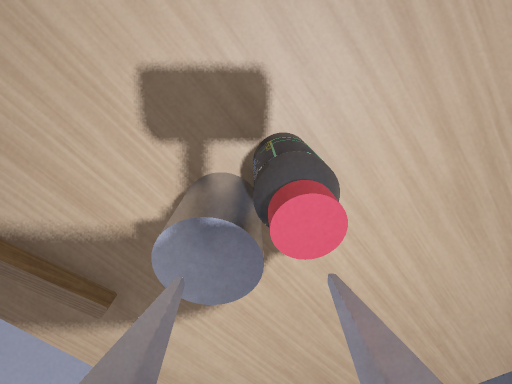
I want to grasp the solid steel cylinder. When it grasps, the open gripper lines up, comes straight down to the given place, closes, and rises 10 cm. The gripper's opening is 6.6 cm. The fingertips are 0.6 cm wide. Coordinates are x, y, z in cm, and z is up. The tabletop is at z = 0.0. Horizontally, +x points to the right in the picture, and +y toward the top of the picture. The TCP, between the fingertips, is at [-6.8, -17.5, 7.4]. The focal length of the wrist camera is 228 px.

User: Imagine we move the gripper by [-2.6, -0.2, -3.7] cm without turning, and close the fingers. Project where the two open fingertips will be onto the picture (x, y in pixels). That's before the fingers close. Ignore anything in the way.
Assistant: [159, 237] and [267, 235]

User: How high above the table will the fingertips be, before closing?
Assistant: 3.7 cm

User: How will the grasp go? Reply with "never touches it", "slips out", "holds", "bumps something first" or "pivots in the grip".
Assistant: holds
